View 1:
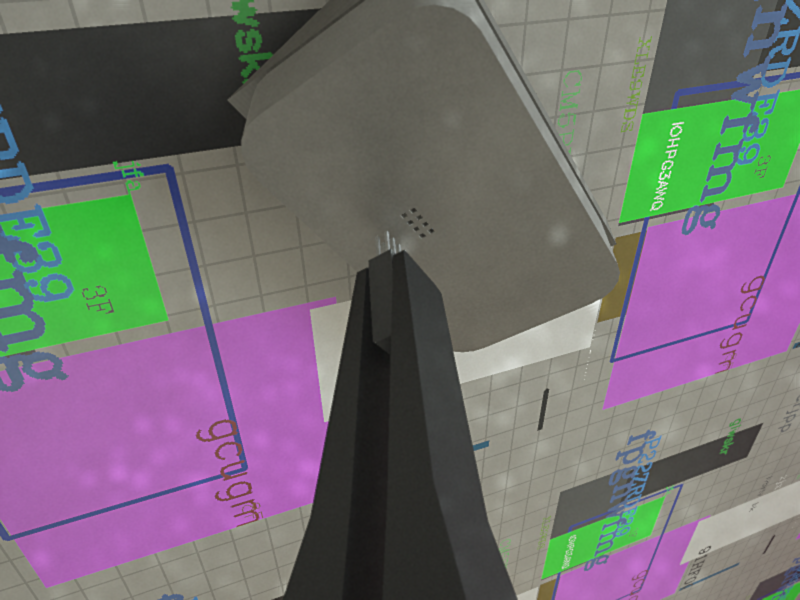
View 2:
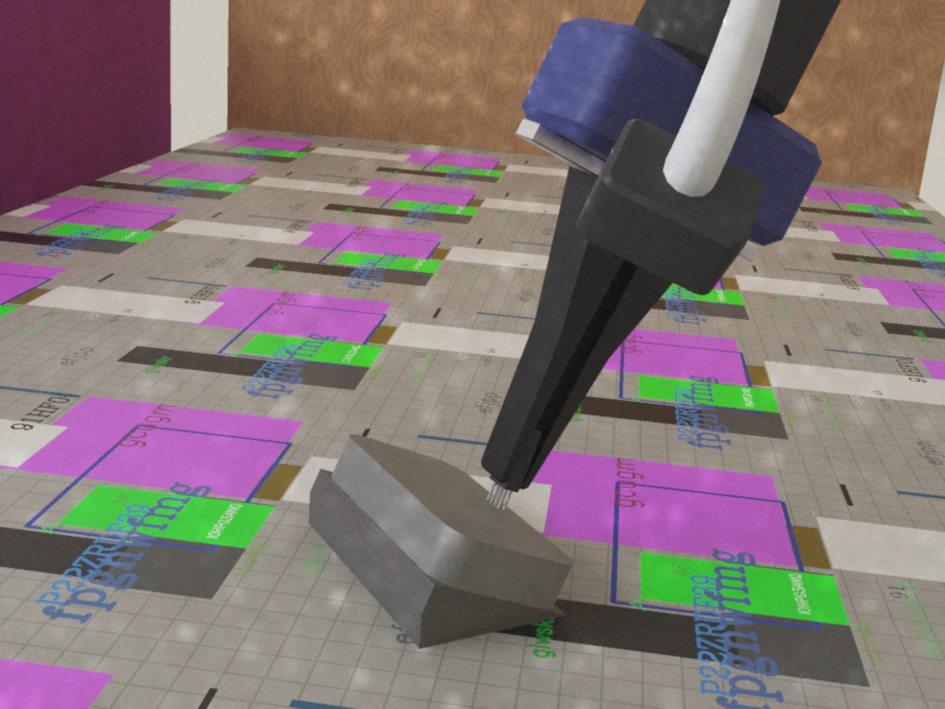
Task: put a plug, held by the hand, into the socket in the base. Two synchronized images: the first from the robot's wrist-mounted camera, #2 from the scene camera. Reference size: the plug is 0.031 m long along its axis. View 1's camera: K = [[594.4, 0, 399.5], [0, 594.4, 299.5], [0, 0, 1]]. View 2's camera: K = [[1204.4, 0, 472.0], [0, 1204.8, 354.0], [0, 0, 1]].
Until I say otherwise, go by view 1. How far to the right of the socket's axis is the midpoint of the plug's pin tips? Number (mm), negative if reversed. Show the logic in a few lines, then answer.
Tip at [390, 244], socket at [418, 223]
Gap along the axis ≈ 1.8 mm
Pushed straight in, it lands at [390, 238]
Its miss has a component of 28.1 px left
Scale that way ≈ 4.24 px/mm
Offset = 28.1 / 4.24 = 6.6 mm
So: -6.6

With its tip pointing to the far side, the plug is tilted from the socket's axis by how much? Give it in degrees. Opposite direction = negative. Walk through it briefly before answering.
If it were straight, the plug would be seen about 43° from end-on
It's seen about 44° from end-on
Its tail end leans 44 - 43 = 1° to the far side, so its tip points to the near side
So: -1

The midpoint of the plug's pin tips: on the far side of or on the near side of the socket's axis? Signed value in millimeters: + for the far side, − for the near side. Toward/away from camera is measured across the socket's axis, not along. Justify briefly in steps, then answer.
View 1: tip at [390, 244], socket at [418, 223]
View 2: tip at [495, 505], socket at [476, 505]
Let g be the gap along the axis, d the offset away from view 1's camera, and s the offset to the right in view 1
s ≈ -6.6 mm
In view 1 it looks 4.2 mm out along the axis: 0.66 g + 0.75 d + 0.03 s = 4.2
In view 2 it looks 2.8 mm out along the axis: 0.98 g + 0.21 d - 0.02 s = 2.8
Solving: g = 1.8 mm, d = 4.3 mm
So: +4.3
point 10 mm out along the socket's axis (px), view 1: [420, 253]
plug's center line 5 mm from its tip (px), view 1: [392, 259]
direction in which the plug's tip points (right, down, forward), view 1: [-0.08, -0.75, 0.65]
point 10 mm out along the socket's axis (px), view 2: [488, 480]
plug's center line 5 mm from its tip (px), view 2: [500, 492]
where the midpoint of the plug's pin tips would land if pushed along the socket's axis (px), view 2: [493, 510]

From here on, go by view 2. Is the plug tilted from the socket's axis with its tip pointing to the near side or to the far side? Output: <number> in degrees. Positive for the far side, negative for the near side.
-1
